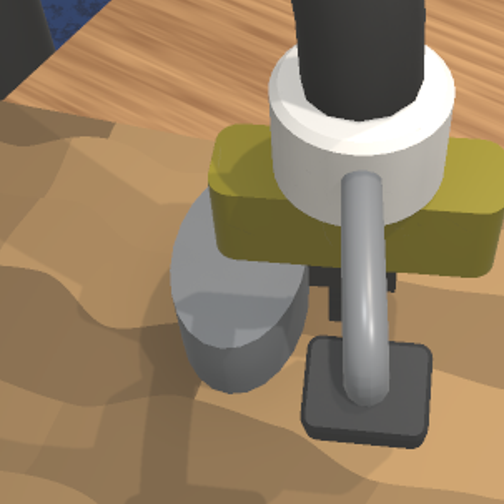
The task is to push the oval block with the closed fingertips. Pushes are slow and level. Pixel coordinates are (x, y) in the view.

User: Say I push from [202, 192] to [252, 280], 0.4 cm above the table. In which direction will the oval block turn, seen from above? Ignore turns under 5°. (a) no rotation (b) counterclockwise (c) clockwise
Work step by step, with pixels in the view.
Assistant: In the view, it goes mostly down.
The center of mass is at [242, 278]. Projected to the push's height, it's at [245, 297].
The push's line passes right of the center of mass.
Pushing down, right of the center of mass, turns it clockwise.
Answer: c
